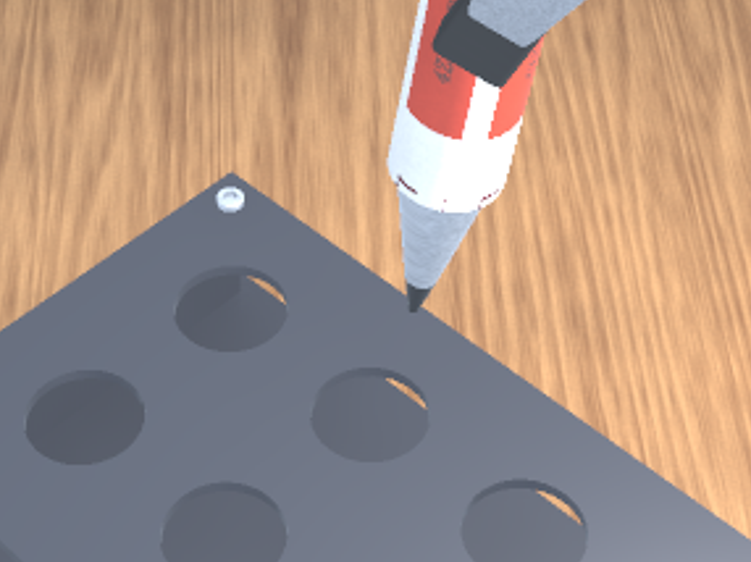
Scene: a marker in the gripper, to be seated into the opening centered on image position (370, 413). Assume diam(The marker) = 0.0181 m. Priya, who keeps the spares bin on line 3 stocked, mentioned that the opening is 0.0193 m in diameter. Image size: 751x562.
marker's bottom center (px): x=413, y=308
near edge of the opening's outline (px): x=368, y=462
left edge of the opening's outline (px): x=310, y=411
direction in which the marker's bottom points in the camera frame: [-0.12, 0.68, 0.72]
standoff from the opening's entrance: 6.7 mm
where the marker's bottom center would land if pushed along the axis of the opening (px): x=412, y=335
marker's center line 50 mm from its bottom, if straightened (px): x=424, y=81
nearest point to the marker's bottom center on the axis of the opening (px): x=370, y=387
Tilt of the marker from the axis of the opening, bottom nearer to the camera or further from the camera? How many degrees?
further, 3°
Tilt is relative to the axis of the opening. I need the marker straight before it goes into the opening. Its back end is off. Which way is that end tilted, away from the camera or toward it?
Toward the camera.
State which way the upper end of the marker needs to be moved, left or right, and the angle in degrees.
Left, 7 degrees
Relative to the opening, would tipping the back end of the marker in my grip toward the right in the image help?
No
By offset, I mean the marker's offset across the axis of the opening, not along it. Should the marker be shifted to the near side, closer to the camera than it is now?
Yes
